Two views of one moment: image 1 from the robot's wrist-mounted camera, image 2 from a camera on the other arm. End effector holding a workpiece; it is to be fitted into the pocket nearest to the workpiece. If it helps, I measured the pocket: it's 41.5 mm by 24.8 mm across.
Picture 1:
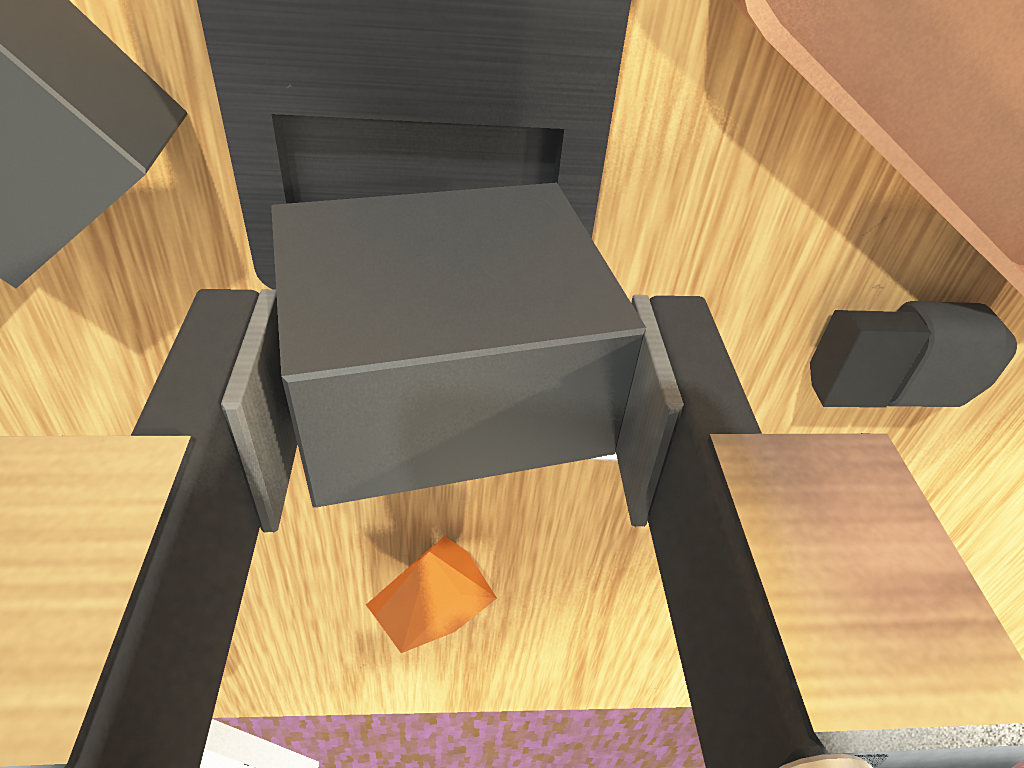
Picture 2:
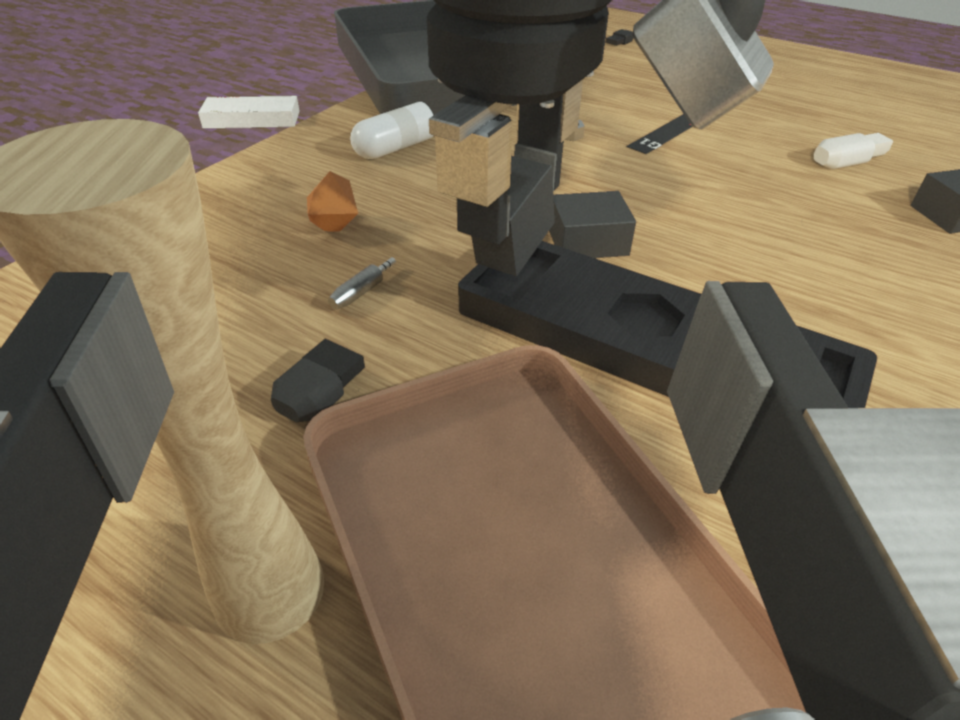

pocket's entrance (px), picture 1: x=422, y=200
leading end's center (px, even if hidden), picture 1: x=422, y=258
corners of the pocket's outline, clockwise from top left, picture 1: x=271, y=114, x=564, y=128, x=547, y=271, x=296, y=264
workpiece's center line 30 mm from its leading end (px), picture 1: x=469, y=406
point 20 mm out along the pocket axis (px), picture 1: x=416, y=273
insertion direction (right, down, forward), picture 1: [-0.06, -0.69, 0.72]
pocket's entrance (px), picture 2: x=518, y=268
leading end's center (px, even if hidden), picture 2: x=515, y=243
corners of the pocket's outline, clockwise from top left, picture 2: x=472, y=282, x=516, y=240, x=560, y=255, x=519, y=299
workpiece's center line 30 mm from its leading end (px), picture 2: x=510, y=190
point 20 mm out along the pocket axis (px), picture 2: x=520, y=232
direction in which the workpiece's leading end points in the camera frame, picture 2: [0.11, 0.59, 0.80]
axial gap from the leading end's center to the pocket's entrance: 14 mm
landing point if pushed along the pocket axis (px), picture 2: x=514, y=268
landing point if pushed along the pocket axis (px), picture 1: x=426, y=209

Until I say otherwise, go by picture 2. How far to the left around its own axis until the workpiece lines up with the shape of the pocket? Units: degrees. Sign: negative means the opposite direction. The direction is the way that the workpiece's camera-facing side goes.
1

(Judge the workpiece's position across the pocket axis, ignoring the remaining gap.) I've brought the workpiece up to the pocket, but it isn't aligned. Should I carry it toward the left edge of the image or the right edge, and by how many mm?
The right edge, 2 mm

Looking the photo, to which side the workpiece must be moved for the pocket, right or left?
Right

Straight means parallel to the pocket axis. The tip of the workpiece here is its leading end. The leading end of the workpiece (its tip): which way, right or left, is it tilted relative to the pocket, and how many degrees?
Right, 7°

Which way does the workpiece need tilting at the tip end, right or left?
Left

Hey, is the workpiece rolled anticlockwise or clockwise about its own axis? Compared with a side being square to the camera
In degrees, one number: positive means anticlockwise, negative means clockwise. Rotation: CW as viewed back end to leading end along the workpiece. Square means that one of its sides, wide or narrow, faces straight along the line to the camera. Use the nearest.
-32

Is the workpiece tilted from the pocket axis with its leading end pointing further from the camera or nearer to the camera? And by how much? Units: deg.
further, 10°

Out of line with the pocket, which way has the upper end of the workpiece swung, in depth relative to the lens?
Toward the lens

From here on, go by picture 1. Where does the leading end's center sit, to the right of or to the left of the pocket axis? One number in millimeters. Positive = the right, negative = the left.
1

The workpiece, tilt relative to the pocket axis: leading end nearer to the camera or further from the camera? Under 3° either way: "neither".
neither
